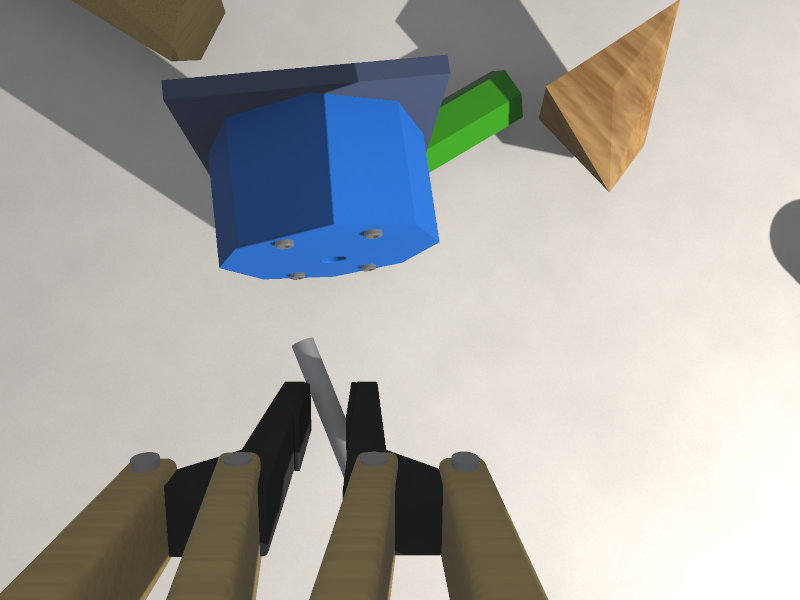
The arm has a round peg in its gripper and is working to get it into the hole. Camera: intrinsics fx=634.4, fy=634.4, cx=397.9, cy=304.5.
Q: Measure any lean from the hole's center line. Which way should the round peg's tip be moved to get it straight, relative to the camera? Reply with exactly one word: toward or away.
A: toward
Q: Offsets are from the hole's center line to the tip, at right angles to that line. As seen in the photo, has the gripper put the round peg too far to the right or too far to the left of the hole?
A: It has put it too far to the left.
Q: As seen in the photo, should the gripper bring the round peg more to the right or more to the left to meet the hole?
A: It should bring it more to the right.
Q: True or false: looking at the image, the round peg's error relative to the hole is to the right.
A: False
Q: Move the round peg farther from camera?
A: Yes
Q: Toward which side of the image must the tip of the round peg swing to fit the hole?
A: Right
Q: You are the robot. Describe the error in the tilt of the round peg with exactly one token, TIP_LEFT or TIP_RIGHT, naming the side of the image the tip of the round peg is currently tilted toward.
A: TIP_LEFT
